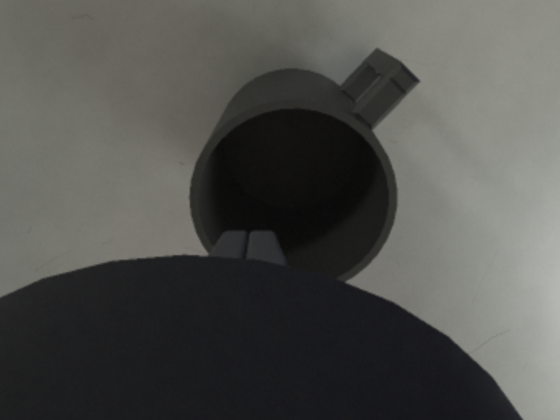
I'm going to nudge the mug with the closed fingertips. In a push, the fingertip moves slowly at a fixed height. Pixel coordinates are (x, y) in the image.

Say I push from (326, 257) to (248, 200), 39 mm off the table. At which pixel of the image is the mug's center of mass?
(300, 154)

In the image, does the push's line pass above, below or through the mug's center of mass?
Below it

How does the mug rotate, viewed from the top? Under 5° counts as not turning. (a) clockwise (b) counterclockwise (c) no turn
a
